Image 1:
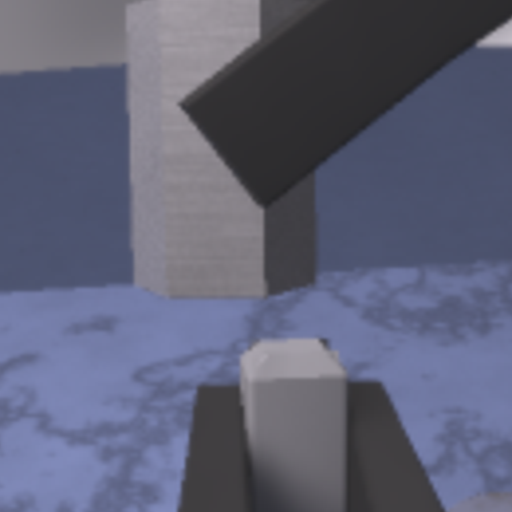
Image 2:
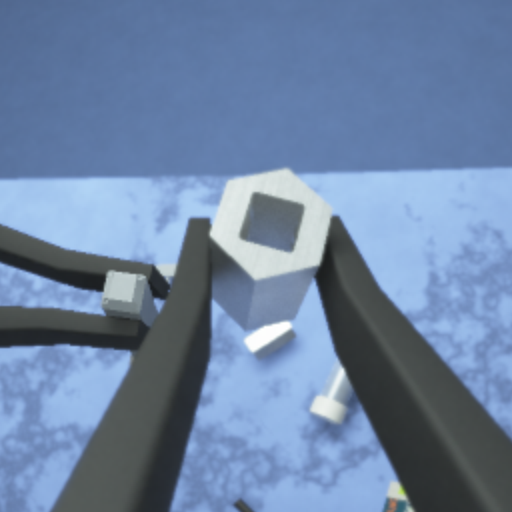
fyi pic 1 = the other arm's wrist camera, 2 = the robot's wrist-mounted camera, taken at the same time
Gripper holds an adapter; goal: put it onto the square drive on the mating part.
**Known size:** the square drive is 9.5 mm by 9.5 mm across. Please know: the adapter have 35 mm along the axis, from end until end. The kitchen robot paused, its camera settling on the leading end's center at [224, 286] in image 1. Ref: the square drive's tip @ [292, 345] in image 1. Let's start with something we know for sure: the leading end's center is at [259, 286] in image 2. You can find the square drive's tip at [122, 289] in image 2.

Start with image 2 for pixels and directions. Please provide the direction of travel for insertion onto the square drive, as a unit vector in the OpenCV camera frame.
[0.00, 0.54, 0.84]
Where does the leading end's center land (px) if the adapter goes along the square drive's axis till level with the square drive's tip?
[258, 287]
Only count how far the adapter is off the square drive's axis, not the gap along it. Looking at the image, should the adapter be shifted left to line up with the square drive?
Yes
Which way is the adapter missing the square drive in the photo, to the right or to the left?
It's missing it to the right.
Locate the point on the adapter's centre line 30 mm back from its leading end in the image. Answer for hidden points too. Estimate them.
[270, 232]
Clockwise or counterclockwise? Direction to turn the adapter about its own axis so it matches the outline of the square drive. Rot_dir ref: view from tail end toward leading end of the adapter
counterclockwise
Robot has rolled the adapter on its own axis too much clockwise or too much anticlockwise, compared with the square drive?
clockwise
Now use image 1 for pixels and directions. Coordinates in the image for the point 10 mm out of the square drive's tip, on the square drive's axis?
[291, 241]
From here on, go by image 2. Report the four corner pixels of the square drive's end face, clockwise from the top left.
[109, 271], [141, 275], [135, 307], [102, 302]
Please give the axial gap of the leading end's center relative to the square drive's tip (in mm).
0.7 mm
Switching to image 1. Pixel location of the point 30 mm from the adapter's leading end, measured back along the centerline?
[219, 39]
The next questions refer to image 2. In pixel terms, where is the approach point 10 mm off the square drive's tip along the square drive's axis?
[115, 273]
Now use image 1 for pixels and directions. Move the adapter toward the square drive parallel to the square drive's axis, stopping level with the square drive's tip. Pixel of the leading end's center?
[224, 292]
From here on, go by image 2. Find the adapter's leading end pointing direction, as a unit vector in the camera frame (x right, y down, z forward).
[-0.01, 0.53, 0.85]
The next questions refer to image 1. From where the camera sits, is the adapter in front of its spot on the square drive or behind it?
behind
